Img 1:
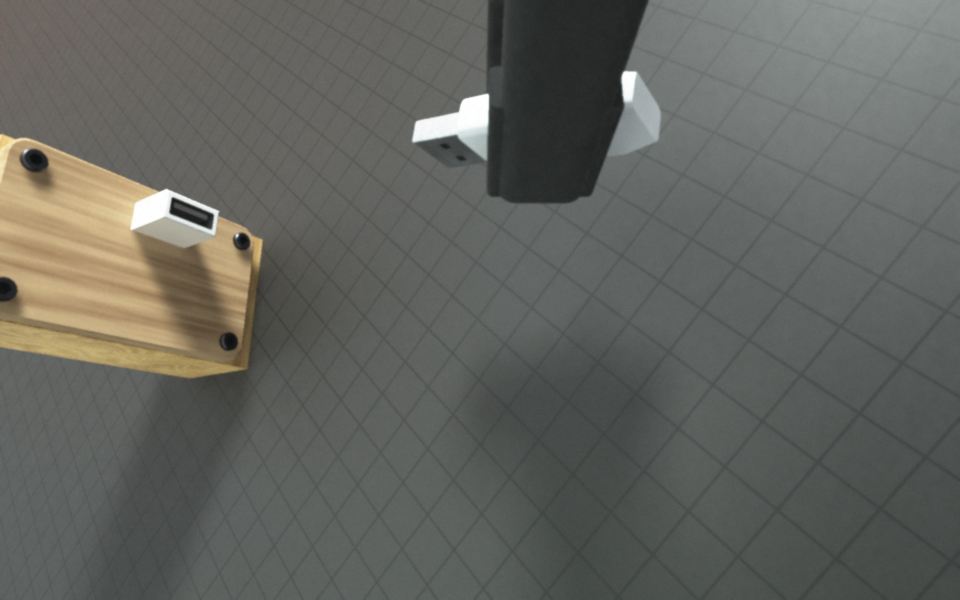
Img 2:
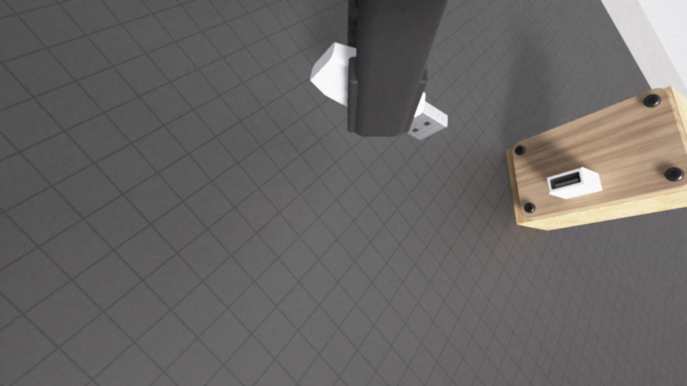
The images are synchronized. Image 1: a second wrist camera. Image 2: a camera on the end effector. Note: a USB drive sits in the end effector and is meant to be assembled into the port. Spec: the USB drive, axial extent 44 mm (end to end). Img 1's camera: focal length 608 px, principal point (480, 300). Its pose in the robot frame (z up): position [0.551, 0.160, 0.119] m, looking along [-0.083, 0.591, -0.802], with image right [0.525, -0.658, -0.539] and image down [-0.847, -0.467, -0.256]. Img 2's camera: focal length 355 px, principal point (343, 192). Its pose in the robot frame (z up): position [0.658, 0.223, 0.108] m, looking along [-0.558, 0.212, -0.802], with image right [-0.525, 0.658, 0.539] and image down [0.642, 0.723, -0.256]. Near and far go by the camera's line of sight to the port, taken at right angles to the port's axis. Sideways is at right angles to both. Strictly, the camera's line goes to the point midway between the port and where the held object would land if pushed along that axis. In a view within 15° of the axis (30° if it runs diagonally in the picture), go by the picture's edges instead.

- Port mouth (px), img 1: (192, 213)
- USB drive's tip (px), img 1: (432, 145)
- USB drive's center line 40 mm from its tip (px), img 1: (623, 112)
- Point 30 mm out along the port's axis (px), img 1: (267, 184)
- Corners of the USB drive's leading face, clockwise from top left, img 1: (415, 120), (451, 148), (448, 168), (411, 142)
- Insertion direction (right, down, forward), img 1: [-0.84, 0.16, 0.51]
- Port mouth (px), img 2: (564, 180)
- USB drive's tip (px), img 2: (433, 128)
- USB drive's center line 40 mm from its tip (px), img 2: (334, 69)
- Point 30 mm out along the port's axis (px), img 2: (525, 167)
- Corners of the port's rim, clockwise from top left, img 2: (549, 179), (579, 171), (581, 182), (551, 189)
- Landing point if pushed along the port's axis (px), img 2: (557, 173)
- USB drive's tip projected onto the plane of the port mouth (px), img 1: (198, 231)
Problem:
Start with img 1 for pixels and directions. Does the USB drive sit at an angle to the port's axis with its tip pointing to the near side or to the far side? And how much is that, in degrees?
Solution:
Far side, 7°
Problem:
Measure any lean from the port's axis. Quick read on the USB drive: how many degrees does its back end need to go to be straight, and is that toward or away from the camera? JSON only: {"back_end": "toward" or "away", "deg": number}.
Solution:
{"back_end": "away", "deg": 7}
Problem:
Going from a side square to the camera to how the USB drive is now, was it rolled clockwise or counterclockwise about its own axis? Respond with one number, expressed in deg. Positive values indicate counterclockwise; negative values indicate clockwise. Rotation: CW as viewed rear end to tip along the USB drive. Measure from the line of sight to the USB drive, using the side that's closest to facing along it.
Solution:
-32
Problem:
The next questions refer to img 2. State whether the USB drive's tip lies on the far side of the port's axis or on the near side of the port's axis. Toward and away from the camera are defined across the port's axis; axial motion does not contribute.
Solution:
Far side
